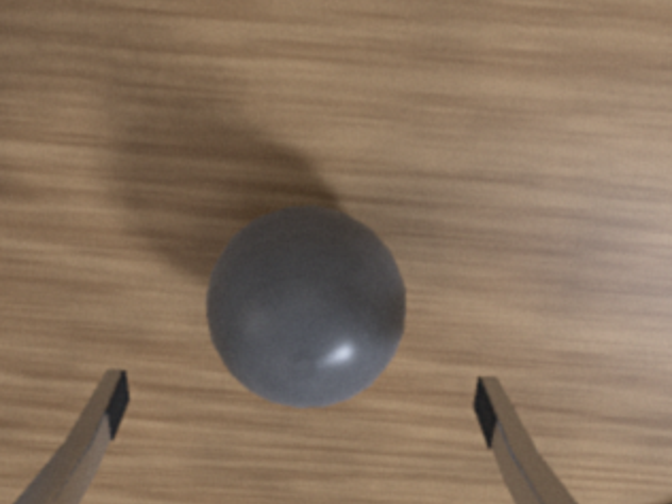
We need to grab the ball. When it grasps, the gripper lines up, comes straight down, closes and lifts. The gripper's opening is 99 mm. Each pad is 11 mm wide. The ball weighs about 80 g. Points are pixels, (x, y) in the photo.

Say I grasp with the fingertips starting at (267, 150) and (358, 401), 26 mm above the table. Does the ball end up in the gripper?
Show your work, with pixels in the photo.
Way in: clear.
The fingers overlap it by 37 mm from their tips.
Width at the pads: 63 mm
Once gripped, the pads press on it head-on.
Weight: about 80 g
Center of mass: (306, 304), 5 mm horizontally from the middle of where it's gripped
The pads can hold that.
Answer: Yes.
